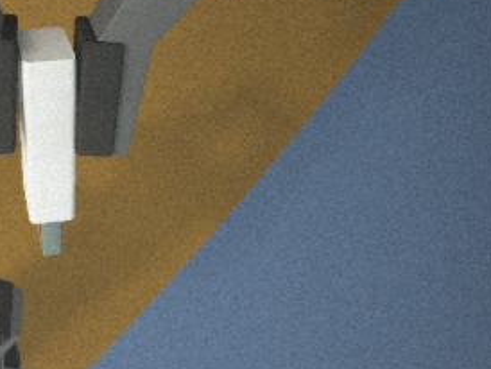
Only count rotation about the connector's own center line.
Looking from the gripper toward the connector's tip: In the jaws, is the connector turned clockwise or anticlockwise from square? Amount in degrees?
7 degrees anticlockwise
